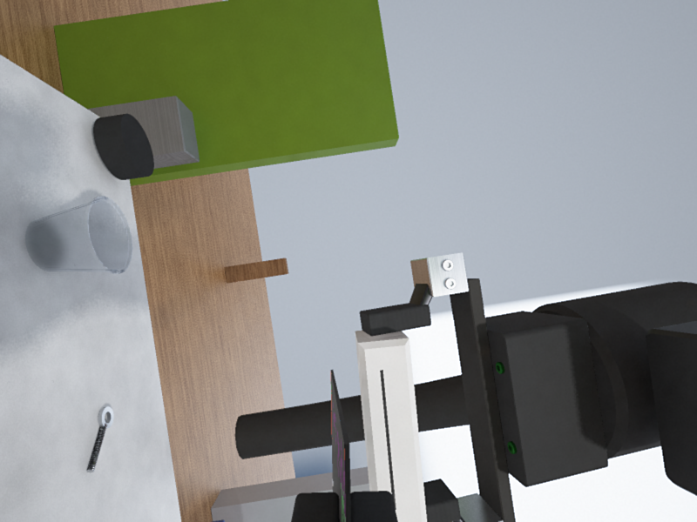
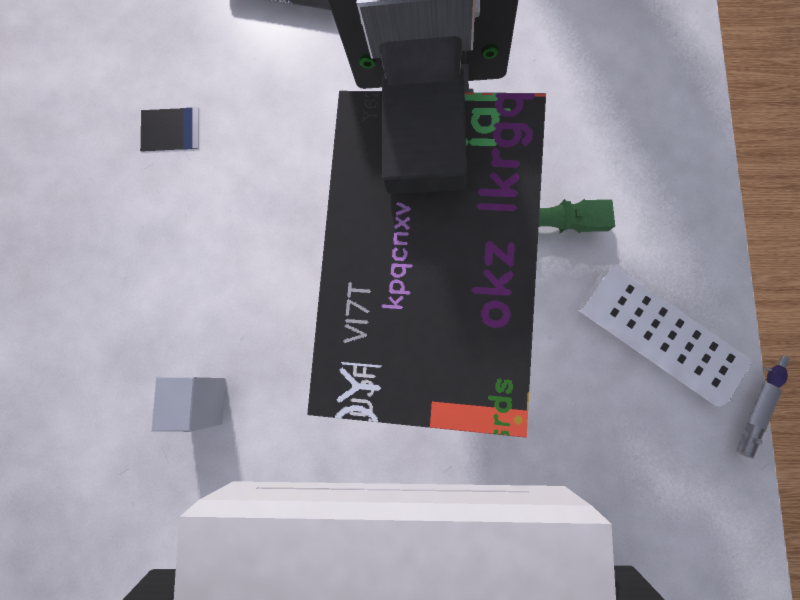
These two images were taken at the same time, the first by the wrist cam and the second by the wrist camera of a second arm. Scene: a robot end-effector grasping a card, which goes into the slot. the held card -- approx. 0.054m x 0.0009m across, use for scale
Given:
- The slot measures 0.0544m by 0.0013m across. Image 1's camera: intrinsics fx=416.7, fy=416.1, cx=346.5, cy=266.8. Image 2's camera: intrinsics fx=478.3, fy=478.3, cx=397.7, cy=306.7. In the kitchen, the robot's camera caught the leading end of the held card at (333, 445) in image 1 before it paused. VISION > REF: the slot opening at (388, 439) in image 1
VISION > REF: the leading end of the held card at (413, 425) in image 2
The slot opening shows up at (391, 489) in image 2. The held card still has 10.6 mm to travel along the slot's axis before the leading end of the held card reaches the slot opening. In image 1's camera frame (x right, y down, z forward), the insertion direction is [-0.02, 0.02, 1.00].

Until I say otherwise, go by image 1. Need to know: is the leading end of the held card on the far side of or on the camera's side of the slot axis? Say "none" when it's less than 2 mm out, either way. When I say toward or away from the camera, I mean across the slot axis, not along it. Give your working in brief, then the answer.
Image 1: tip at (333, 445), slot at (388, 439)
Image 2: tip at (413, 425), slot at (391, 489)
Let g be the gap along the axis, d the offset away from image 1's camera, and s the offset to the right in image 1
s ≈ -20.7 mm
In image 1 it looks -3.5 mm out along the axis: 0.38 g + 0.91 d + 0.14 s = -3.5
In image 2 it looks 14.7 mm out along the axis: 0.98 g + 0.01 d - 0.21 s = 14.7
Solving: g = 10.6 mm, d = -5.1 mm
Answer: camera's side
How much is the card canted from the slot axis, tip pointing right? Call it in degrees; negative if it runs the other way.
-3
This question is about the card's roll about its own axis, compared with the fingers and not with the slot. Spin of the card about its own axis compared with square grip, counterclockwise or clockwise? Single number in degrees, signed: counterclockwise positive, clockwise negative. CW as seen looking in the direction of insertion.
0
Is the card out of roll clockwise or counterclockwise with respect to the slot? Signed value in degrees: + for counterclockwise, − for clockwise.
-4
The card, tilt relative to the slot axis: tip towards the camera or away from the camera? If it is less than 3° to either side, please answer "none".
away
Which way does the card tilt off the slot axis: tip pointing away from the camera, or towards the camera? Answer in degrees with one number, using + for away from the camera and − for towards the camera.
5
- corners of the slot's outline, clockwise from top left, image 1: (380, 372), (383, 372), (396, 507), (392, 507)
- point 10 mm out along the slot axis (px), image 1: (391, 450)
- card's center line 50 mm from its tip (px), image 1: (339, 511)
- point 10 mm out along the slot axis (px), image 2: (391, 438)
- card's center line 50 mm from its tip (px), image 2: (429, 226)
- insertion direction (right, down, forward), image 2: [0.00, 0.99, -0.15]
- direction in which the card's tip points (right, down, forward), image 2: [-0.08, 0.99, -0.09]
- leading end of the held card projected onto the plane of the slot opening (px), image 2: (413, 470)
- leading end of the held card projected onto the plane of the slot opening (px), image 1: (333, 434)
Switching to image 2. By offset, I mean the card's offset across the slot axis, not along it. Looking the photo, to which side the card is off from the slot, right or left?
Right
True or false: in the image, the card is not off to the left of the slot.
True
